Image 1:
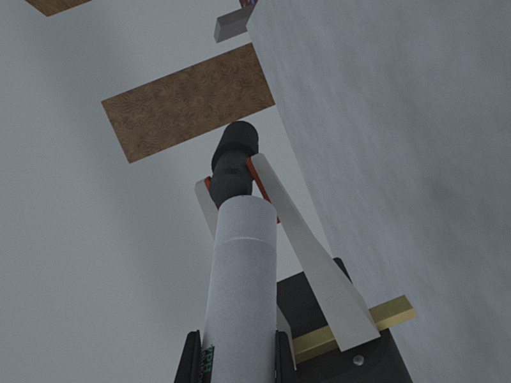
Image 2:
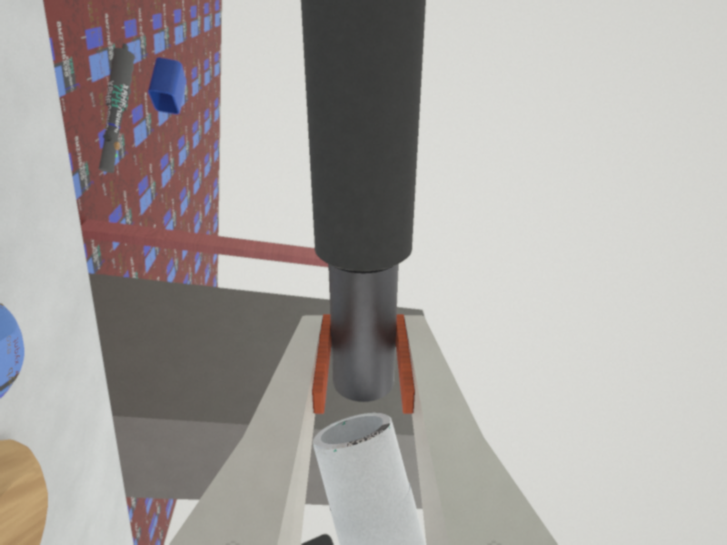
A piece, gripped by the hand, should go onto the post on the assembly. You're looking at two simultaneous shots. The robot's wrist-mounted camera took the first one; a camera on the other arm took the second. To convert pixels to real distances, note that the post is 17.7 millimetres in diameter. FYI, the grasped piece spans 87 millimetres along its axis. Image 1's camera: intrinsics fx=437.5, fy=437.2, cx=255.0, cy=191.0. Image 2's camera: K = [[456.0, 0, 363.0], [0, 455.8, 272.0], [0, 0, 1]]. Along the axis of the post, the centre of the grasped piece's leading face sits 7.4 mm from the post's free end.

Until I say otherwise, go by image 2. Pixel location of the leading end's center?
(351, 429)

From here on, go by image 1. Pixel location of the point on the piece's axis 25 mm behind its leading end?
(243, 269)

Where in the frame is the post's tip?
(230, 190)

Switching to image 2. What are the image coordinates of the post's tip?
(363, 385)

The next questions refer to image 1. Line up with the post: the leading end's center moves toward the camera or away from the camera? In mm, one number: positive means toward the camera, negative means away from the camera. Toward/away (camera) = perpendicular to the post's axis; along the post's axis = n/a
6

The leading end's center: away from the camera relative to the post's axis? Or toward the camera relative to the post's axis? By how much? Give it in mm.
6 mm away

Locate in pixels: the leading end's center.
(247, 214)

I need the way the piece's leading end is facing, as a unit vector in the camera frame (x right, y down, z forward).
[0.04, -0.74, 0.67]

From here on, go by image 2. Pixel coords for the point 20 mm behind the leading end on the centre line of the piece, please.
(370, 497)

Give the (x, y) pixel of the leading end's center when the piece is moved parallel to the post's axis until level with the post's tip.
(351, 409)

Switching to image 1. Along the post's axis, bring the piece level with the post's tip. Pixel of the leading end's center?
(248, 208)

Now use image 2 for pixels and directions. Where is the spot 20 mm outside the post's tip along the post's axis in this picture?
(363, 434)

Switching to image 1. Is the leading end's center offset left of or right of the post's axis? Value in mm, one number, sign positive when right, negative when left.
8

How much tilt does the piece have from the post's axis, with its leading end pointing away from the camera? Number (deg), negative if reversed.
-31
